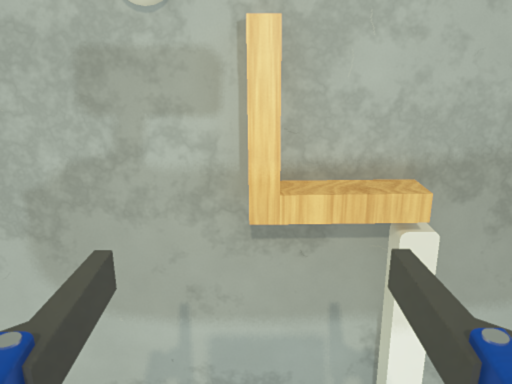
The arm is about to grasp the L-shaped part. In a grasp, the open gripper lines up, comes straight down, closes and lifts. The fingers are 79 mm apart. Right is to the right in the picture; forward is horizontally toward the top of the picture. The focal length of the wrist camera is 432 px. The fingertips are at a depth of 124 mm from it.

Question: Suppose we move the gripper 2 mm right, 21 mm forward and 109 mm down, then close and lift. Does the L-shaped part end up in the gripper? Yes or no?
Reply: Yes

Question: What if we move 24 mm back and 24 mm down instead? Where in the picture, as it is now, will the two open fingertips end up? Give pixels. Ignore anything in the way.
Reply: [142, 298] and [362, 296]

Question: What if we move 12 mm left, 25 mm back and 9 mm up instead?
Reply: [71, 364] and [348, 361]

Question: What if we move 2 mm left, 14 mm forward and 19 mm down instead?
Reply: [121, 202] and [368, 201]

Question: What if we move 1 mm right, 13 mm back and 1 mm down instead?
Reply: [123, 307] and [388, 306]

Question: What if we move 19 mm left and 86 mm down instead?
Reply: [130, 183] and [295, 183]

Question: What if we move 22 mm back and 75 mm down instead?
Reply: [167, 236] and [335, 235]

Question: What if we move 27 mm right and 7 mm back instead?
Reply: [209, 290] and [478, 289]
